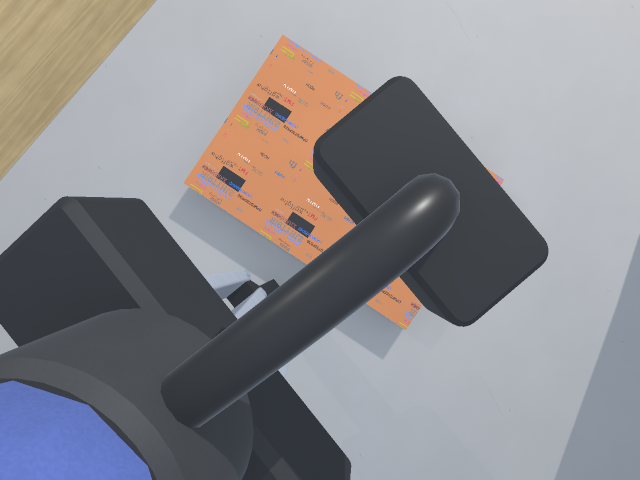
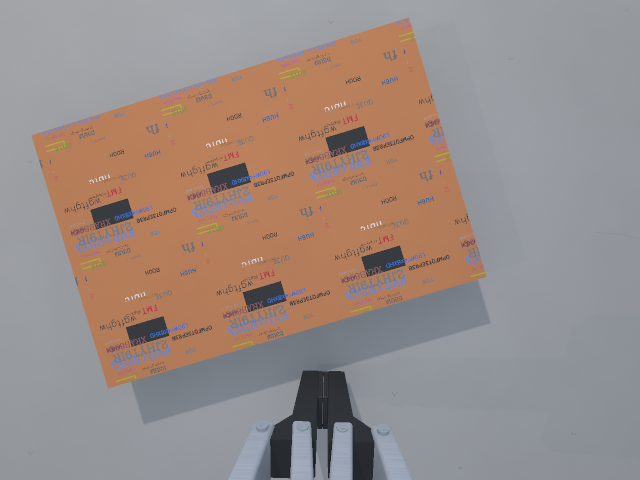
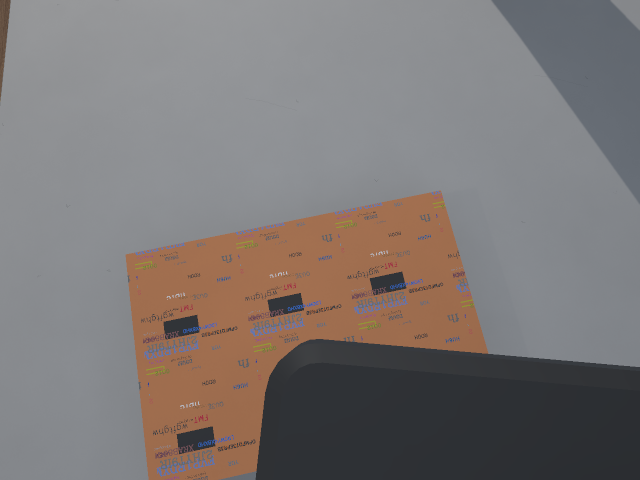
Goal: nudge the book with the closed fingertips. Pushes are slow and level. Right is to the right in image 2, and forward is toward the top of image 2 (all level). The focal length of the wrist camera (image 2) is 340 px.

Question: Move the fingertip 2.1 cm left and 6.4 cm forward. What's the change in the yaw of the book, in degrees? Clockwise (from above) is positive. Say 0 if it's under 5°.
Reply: 0

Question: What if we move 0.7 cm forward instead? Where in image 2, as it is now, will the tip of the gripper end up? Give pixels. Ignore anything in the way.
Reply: (323, 372)
